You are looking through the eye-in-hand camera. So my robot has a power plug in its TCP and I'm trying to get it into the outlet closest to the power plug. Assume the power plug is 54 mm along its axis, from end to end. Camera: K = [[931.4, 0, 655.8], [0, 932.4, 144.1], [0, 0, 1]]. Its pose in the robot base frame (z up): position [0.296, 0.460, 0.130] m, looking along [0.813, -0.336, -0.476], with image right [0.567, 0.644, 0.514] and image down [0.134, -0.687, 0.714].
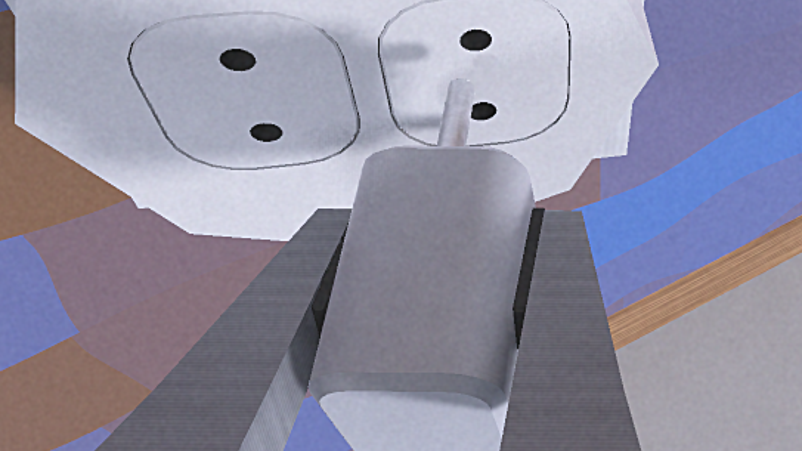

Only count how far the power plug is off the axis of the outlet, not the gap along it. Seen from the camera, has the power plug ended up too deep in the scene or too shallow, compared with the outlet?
Too deep

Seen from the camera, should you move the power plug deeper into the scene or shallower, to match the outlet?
Shallower

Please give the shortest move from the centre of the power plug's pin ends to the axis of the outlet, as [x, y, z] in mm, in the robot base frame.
[0.3, 2.7, 0.7]

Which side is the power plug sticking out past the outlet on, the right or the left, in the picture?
left

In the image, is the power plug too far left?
Yes

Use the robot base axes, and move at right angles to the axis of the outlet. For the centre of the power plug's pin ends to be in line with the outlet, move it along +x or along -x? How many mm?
0 mm

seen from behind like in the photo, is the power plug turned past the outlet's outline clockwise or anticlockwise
anticlockwise

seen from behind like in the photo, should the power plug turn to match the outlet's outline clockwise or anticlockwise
clockwise

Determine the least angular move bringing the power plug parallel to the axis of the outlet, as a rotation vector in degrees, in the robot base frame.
[-8, 9, 0]

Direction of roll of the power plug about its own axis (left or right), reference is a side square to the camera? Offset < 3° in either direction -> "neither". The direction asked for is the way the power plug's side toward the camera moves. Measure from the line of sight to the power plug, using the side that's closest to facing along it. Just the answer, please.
left

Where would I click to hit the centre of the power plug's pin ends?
(471, 121)

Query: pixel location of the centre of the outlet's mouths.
(479, 77)

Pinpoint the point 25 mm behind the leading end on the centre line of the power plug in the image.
(450, 246)

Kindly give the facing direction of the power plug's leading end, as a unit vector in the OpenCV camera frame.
[0.01, -0.80, 0.61]

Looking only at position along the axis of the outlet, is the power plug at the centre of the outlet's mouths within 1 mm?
no

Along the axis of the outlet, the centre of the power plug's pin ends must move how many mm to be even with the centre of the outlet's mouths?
8 mm

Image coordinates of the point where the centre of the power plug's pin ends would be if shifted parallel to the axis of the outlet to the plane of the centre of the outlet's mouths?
(467, 85)

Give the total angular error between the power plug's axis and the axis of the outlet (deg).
12
